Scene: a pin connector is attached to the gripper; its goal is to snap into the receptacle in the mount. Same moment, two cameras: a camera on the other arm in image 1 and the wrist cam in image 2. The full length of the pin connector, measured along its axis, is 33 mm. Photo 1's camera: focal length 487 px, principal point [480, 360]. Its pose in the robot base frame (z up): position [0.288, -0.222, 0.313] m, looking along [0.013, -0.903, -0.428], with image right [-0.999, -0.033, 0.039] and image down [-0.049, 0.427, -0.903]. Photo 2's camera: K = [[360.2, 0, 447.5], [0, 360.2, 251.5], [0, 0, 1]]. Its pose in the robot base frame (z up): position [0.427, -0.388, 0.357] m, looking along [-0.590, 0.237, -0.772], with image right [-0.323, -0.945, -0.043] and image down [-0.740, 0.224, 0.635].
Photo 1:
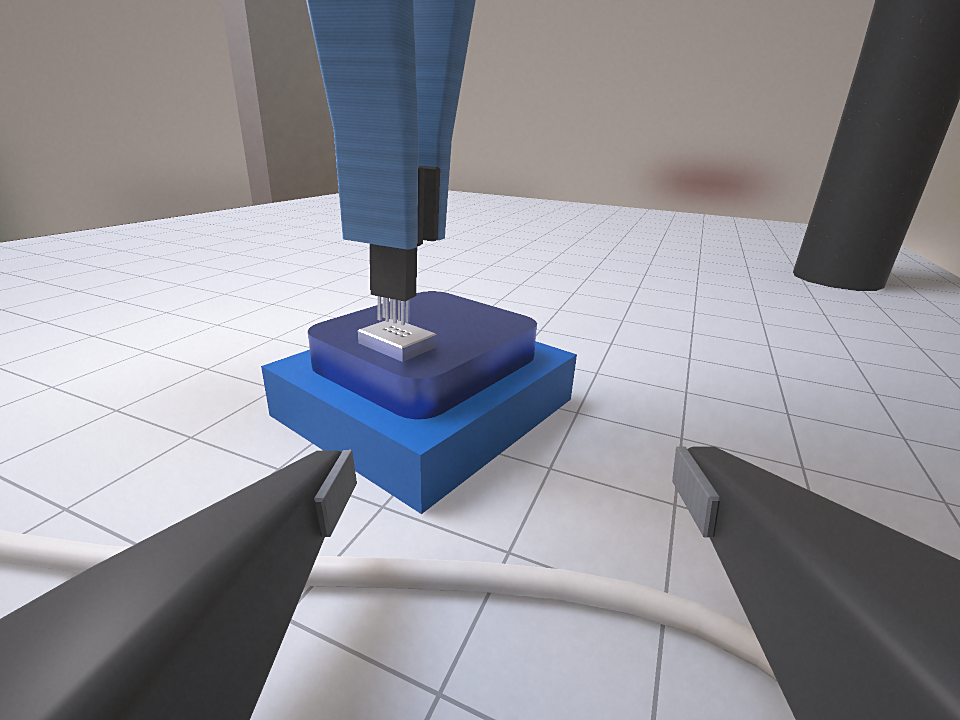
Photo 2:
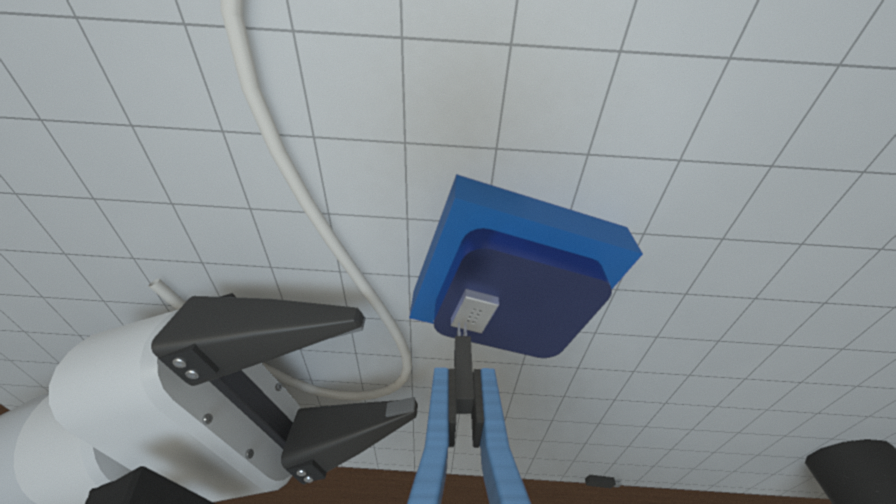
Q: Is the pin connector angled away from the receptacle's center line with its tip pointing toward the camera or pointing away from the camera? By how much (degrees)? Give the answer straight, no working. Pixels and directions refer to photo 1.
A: Toward, 1 deg

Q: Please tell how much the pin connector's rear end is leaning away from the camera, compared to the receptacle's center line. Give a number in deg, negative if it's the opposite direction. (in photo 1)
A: 1

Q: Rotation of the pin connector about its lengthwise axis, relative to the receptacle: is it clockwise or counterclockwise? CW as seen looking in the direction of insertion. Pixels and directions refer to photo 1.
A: Counterclockwise

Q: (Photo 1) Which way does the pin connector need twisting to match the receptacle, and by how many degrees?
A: Clockwise, 16°

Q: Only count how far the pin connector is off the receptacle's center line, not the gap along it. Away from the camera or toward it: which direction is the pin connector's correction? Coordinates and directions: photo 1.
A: Away from the camera.

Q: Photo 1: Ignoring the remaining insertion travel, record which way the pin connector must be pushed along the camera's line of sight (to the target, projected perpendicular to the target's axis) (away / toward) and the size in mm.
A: Away, 5.3 mm
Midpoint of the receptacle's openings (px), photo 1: [397, 331]
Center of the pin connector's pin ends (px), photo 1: [393, 321]
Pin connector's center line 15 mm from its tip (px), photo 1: [393, 269]
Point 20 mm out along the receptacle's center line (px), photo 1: [394, 265]
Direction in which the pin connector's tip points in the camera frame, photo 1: [-0.07, 0.91, 0.40]
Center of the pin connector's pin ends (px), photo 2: [461, 329]
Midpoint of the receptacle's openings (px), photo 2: [474, 316]
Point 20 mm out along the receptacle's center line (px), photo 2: [474, 357]
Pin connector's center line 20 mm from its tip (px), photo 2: [463, 373]
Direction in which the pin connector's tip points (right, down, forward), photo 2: [0.00, -0.65, 0.76]
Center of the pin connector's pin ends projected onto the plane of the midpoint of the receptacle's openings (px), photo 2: [461, 318]
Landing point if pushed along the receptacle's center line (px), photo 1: [394, 338]

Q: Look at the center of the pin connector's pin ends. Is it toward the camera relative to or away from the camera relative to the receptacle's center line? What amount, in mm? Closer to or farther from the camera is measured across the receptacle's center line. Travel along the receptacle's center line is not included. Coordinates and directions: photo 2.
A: Away, 1.7 mm

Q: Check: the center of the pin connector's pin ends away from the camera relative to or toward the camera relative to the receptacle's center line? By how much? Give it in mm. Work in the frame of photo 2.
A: Away, 1.7 mm
